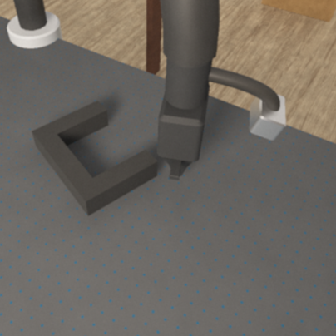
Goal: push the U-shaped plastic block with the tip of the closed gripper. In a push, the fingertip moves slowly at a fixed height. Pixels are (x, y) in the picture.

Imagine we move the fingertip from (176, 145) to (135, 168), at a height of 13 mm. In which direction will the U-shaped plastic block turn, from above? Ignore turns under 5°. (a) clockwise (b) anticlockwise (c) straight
a
